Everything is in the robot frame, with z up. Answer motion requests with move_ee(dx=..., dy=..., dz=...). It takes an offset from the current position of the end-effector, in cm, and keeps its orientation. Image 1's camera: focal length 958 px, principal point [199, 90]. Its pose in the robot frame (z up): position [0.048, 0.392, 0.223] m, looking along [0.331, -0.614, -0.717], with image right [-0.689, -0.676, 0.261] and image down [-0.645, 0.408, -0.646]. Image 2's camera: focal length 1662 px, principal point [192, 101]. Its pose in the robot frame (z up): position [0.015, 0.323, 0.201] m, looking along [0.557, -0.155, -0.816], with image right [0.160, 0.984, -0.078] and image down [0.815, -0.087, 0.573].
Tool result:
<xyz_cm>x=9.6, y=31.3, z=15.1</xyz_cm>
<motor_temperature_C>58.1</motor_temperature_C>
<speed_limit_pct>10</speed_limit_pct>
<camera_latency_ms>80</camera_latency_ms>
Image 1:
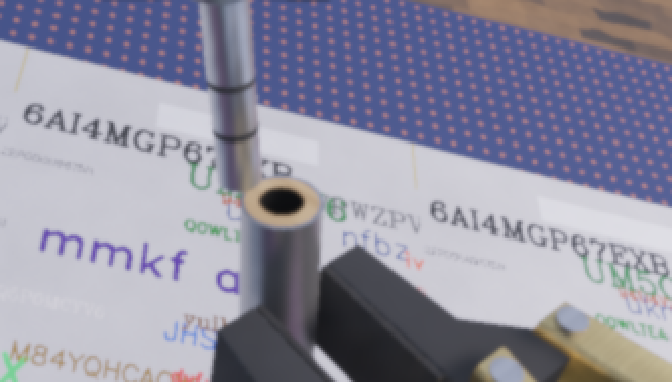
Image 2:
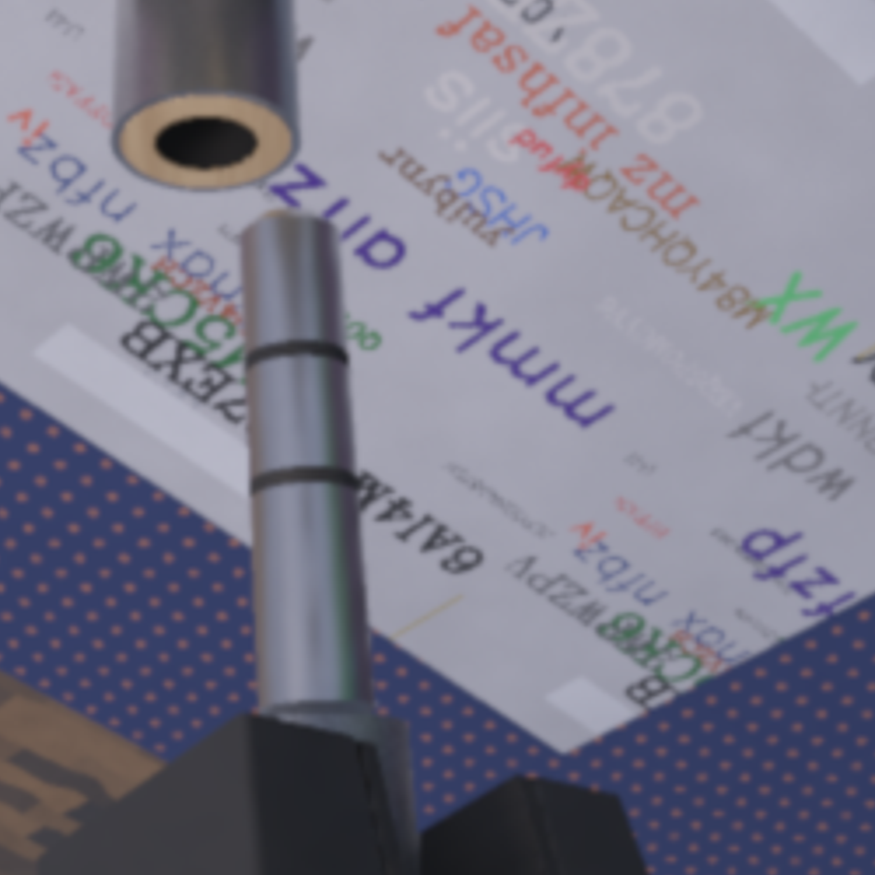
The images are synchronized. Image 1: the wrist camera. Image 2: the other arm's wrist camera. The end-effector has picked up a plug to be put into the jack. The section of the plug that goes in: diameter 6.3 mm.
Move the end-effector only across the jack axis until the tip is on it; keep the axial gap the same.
move_ee(dx=-0.4, dy=-0.5, dz=0.1)
